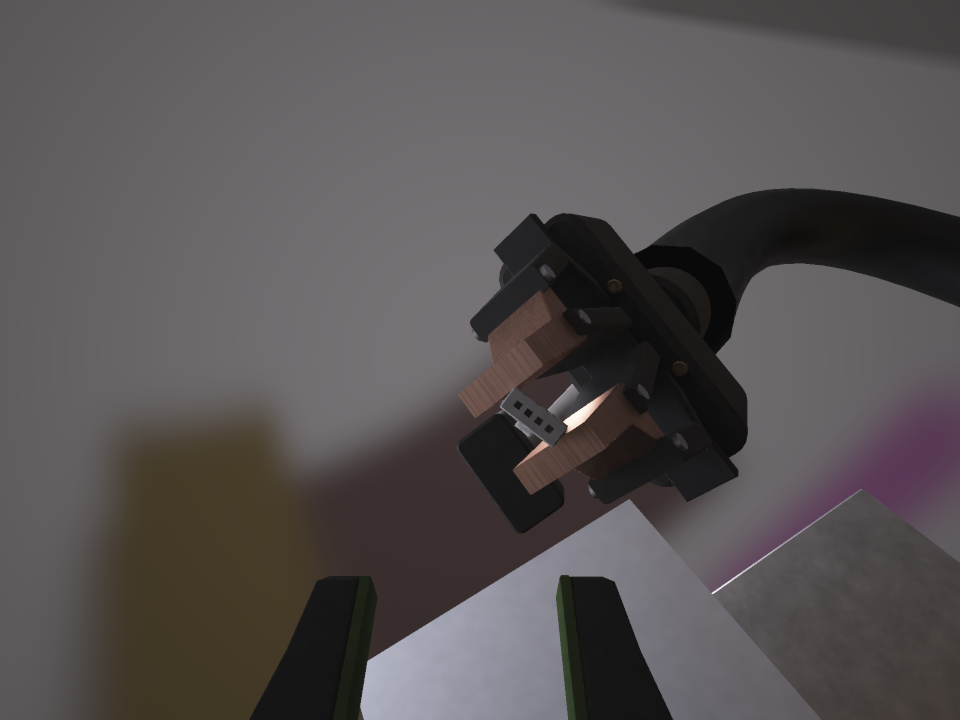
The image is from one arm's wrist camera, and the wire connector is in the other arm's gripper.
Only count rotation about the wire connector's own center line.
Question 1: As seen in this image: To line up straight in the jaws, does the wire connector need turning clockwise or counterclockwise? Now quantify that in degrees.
16° clockwise

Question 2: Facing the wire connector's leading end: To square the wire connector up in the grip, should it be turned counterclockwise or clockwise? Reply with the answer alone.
clockwise

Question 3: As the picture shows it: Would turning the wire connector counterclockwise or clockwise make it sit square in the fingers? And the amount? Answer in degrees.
16° clockwise

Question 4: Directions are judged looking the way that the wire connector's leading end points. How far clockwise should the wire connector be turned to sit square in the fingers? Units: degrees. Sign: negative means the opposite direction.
-16
